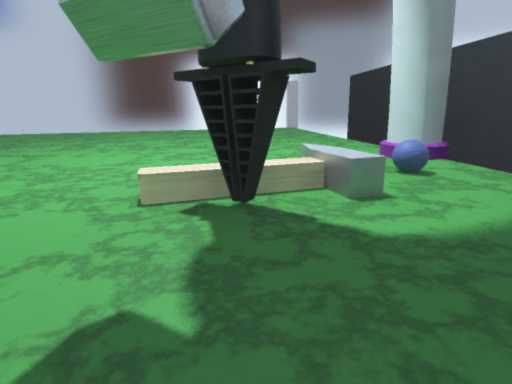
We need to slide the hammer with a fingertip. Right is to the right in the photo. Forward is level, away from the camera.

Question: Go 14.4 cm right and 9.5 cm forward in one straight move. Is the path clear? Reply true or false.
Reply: false
